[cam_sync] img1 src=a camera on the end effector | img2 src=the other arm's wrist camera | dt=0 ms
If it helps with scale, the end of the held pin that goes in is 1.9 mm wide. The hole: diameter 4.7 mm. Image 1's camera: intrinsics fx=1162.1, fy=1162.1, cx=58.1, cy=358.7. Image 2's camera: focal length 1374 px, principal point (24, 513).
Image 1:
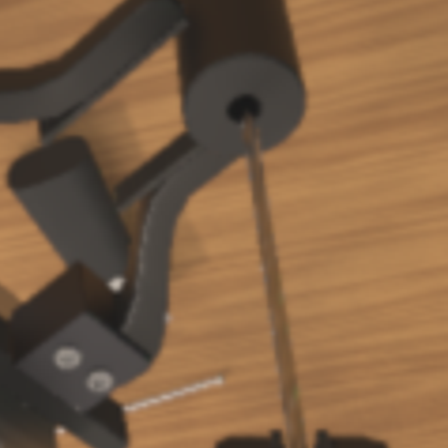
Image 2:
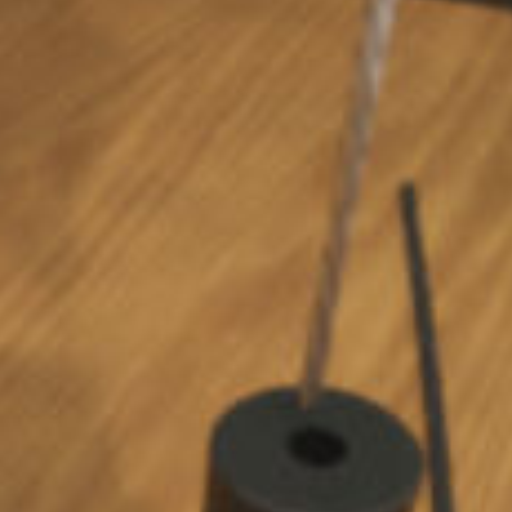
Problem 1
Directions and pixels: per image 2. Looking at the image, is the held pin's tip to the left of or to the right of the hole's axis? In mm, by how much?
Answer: Left, 1.3 mm
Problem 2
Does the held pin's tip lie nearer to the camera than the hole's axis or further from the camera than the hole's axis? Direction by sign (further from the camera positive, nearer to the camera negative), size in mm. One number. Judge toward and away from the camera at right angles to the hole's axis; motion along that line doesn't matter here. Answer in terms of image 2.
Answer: +0.6
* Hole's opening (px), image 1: (244, 109)
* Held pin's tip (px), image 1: (246, 110)
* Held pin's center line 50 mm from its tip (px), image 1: (292, 406)
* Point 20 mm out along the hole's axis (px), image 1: (260, 207)
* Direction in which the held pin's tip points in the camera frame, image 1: [0.02, -0.74, 0.67]
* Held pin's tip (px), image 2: (305, 416)
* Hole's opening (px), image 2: (316, 447)
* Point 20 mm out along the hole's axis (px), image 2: (359, 221)
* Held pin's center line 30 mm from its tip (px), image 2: (373, 41)
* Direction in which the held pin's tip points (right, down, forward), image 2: [0.00, 0.72, 0.69]
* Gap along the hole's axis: 2.3 mm
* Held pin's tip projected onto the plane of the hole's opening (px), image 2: (301, 439)
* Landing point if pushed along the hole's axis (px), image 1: (245, 100)
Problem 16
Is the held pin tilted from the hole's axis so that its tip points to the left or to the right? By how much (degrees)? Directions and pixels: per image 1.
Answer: 0 degrees
